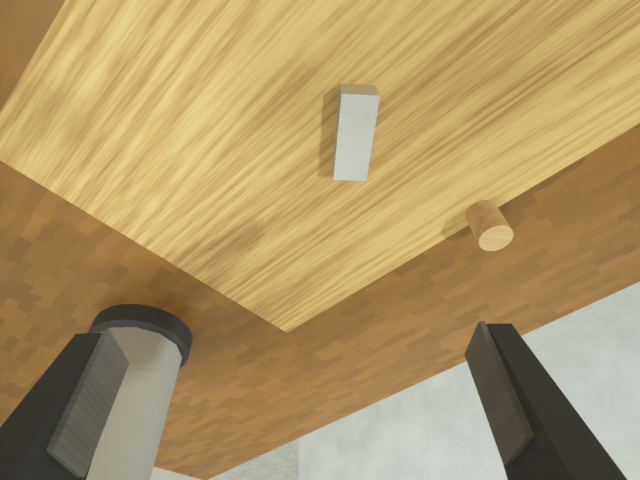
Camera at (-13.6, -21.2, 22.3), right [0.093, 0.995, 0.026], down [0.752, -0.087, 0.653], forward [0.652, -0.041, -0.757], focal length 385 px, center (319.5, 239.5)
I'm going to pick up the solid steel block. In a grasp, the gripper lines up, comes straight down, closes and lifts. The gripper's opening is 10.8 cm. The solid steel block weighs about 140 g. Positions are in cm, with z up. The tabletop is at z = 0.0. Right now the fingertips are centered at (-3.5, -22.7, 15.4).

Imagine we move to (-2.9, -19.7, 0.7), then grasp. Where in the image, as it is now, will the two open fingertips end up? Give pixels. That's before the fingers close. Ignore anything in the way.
(262, 138) and (441, 135)

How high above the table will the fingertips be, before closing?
0.7 cm

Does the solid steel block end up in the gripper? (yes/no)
yes
